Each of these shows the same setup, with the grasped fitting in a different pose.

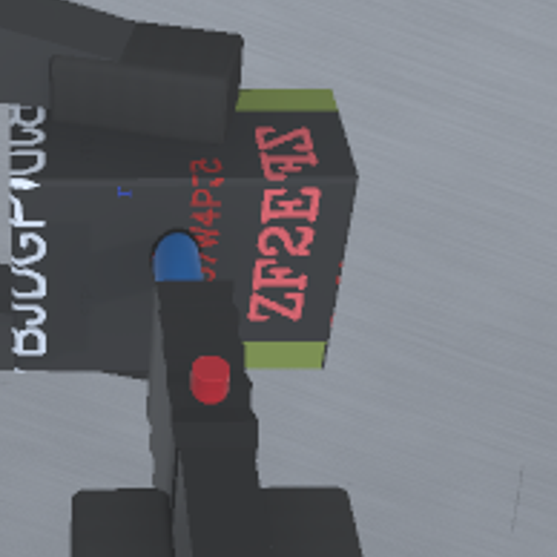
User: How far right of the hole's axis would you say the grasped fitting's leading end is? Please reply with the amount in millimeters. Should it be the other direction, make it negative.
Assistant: 0

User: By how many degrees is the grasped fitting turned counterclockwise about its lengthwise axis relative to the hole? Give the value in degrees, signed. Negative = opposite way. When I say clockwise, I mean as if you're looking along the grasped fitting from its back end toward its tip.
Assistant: 0.0
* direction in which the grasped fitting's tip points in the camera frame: [-0.01, -0.64, 0.77]
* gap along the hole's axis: 0 mm

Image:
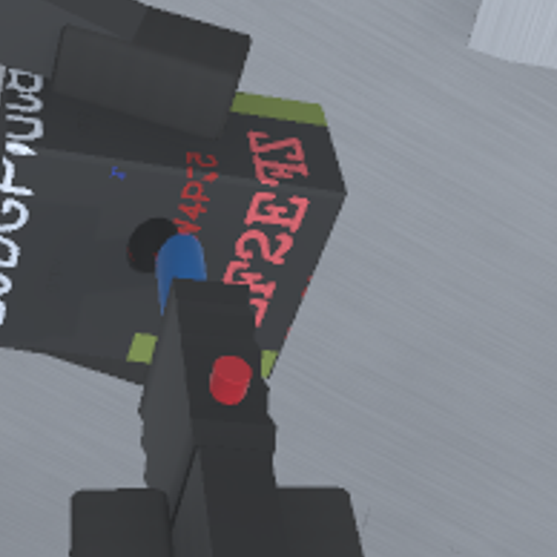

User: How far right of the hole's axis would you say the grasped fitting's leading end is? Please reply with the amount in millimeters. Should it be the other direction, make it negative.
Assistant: +3

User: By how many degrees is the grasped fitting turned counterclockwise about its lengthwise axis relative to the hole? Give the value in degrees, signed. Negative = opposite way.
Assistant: +3.1
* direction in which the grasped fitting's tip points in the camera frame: [-0.01, -0.64, 0.77]
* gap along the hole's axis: 0 mm

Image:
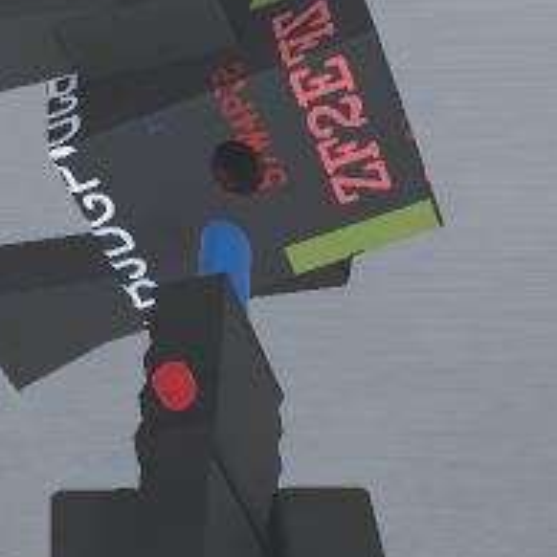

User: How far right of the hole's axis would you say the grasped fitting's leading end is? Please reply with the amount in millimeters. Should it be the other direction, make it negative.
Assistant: -3

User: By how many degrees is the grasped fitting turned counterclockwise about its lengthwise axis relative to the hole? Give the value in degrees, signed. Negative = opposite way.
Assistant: -1.2
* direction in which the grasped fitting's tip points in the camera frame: [0.15, -0.69, 0.71]
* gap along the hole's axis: 7 mm

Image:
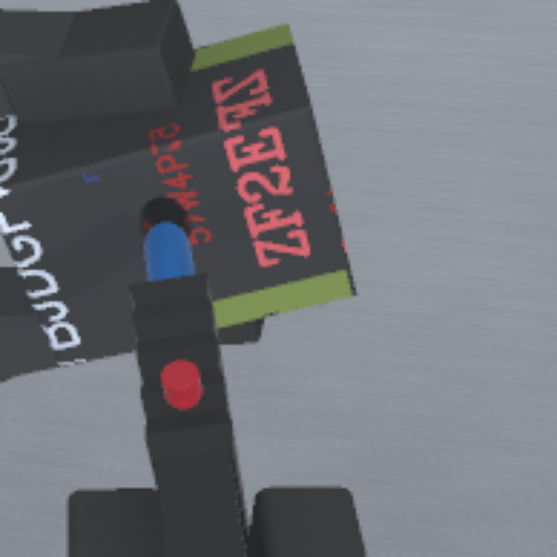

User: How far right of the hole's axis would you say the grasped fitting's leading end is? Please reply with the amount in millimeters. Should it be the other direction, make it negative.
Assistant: 0

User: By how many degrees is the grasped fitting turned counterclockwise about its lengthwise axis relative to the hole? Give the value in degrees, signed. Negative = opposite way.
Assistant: -6.7
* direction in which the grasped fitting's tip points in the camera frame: [-0.02, -0.68, 0.73]
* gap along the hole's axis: 6 mm

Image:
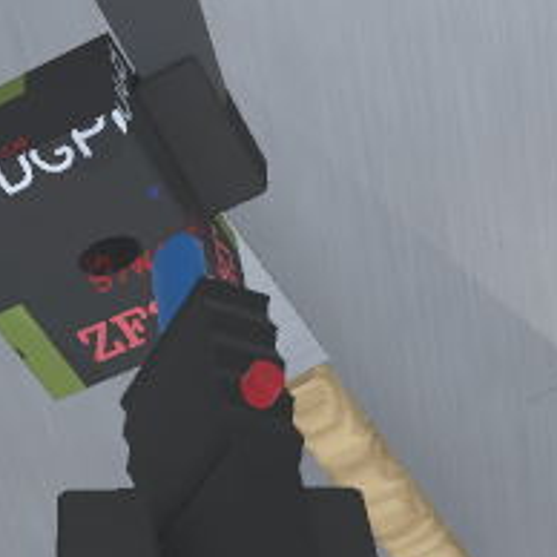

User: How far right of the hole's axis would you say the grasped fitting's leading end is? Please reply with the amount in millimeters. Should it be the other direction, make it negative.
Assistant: +8

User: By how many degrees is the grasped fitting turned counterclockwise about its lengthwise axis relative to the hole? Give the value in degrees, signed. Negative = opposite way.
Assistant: +37.7
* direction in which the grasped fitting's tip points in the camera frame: [-0.03, -0.64, 0.77]
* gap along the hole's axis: 11 mm

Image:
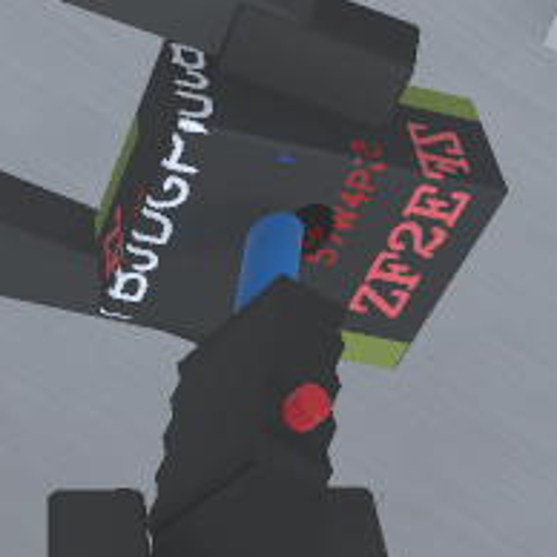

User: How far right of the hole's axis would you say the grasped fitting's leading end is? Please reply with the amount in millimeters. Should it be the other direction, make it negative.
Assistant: -3

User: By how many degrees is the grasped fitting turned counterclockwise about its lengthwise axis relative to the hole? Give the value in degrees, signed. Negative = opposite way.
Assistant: -13.2
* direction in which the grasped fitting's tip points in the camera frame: [0.22, -0.73, 0.65]
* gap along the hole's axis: 2 mm

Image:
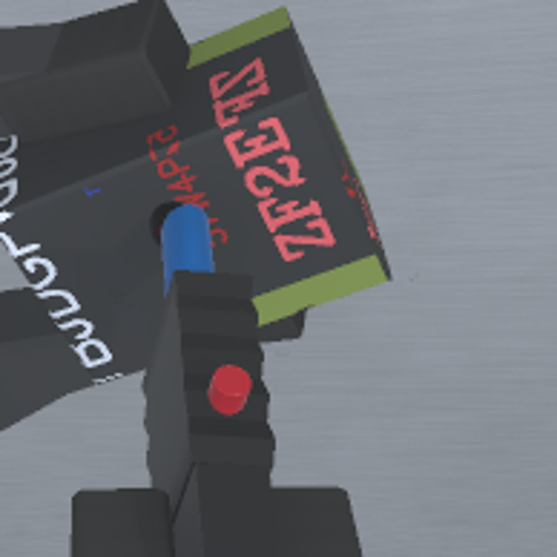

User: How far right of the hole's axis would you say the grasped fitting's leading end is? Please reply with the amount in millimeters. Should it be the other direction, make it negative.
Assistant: +1

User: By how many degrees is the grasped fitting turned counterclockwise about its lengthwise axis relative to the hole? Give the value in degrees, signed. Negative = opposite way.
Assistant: -32.5
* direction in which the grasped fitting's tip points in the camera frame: [0.00, -0.75, 0.66]
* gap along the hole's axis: 1 mm

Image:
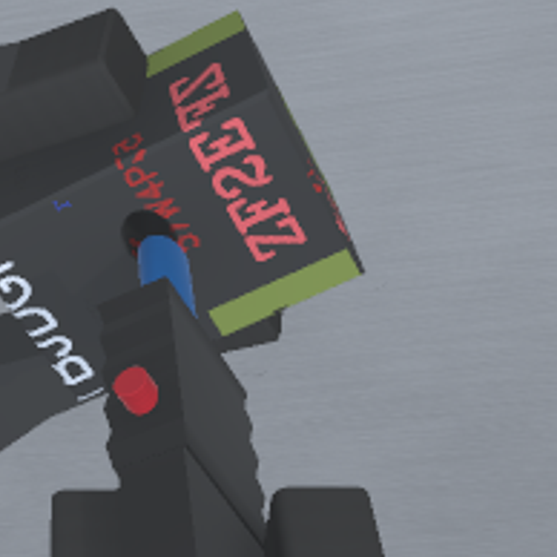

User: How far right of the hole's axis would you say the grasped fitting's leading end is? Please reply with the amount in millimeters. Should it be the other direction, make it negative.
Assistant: +1

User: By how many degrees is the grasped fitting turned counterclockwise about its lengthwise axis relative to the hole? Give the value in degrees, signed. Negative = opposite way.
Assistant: +1.3
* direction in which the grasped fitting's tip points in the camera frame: [-0.01, -0.64, 0.77]
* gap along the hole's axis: 0 mm
